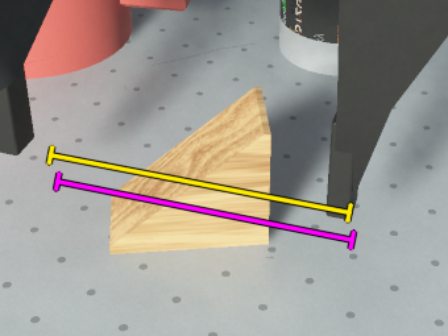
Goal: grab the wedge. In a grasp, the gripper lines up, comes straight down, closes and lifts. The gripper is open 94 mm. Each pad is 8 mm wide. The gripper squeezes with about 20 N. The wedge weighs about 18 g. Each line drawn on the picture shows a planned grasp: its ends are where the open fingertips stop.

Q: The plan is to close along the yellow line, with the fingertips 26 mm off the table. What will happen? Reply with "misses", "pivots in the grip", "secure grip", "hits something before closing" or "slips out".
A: slips out
